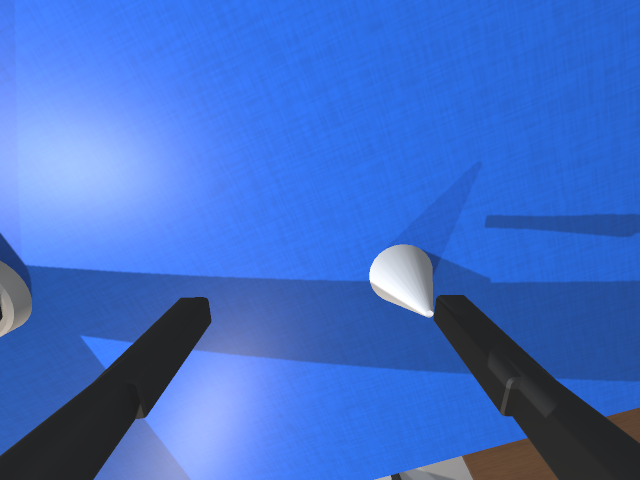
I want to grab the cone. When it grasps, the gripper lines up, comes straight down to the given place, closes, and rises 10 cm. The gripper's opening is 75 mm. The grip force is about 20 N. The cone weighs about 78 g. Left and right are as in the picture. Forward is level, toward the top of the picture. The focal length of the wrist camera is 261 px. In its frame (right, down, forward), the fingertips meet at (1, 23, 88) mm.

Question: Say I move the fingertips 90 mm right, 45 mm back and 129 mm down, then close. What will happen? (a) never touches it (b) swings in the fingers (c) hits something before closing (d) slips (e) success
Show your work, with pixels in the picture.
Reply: Open fingertips: (381, 276) and (469, 275)
Their height above the table: 39 mm
Way in: clear.
The fingers overlap it by 10 mm from their tips.
They meet a corner or a slope.
That's too steep for friction to hold.
Answer: d
